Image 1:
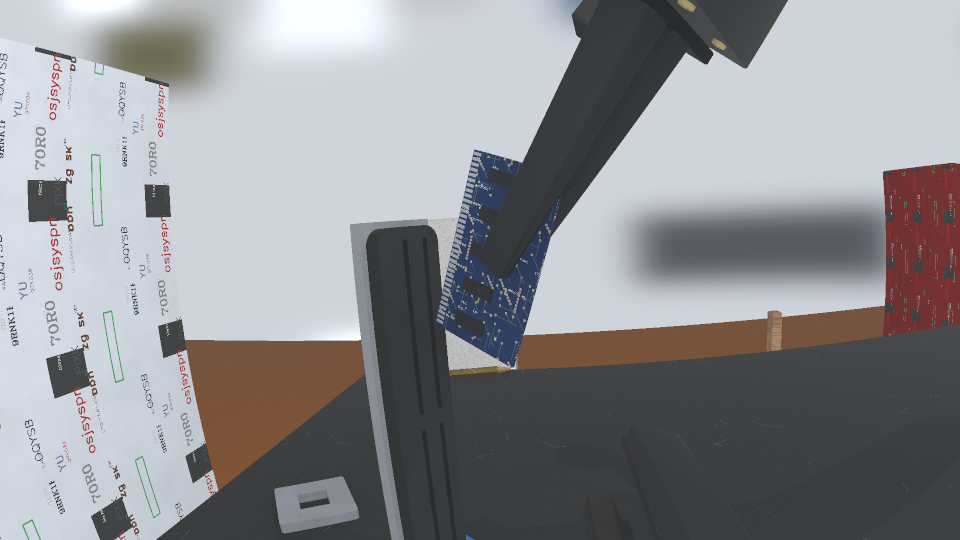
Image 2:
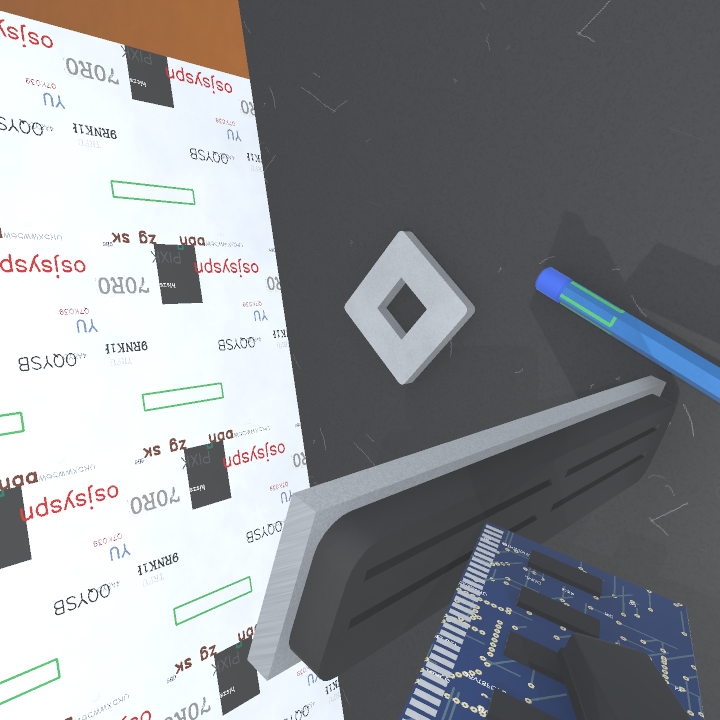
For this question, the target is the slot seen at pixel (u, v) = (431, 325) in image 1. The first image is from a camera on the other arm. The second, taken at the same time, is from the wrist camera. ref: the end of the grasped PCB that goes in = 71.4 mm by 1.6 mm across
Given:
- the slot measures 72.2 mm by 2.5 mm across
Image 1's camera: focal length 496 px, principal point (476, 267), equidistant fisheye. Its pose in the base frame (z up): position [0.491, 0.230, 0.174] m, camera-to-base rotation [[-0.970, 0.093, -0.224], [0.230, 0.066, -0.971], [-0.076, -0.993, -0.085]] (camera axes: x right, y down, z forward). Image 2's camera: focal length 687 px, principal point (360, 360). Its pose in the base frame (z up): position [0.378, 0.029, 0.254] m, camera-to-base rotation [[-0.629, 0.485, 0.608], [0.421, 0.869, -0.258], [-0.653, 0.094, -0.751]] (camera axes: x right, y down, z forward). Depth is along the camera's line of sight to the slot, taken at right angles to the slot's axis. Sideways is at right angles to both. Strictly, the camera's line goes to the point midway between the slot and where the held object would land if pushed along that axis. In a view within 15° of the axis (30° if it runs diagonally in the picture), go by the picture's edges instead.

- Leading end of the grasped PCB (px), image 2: (443, 618)
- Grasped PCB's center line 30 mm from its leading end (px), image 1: (516, 266)

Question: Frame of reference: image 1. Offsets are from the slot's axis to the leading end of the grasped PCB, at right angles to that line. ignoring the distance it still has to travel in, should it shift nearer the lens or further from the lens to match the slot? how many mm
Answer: further from the lens, 3.6 mm

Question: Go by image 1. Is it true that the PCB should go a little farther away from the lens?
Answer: Yes
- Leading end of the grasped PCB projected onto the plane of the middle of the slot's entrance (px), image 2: (374, 563)
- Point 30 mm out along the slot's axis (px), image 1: (488, 331)

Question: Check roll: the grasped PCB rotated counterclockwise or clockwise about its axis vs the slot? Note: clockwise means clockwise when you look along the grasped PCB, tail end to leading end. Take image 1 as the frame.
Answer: Clockwise

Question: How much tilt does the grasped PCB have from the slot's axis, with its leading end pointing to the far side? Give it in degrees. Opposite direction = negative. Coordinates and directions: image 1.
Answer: -4.6

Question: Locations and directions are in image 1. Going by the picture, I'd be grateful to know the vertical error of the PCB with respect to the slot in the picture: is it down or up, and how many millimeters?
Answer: Up, 34.3 mm
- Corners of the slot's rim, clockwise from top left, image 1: (422, 239), (426, 238), (441, 405), (437, 406)
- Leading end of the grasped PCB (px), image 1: (454, 239)
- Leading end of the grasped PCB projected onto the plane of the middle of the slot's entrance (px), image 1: (428, 241)
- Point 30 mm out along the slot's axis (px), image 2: (609, 608)

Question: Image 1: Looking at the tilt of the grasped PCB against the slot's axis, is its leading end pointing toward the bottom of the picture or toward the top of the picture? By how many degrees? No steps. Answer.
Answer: Up, 20.3 degrees
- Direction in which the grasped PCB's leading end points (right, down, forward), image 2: [-0.90, -0.34, 0.27]
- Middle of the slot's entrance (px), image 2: (477, 518)

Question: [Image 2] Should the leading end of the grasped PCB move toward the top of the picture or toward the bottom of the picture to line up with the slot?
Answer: Up

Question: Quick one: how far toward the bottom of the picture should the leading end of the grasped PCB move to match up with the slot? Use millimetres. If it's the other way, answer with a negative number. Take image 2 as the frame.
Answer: -17.9
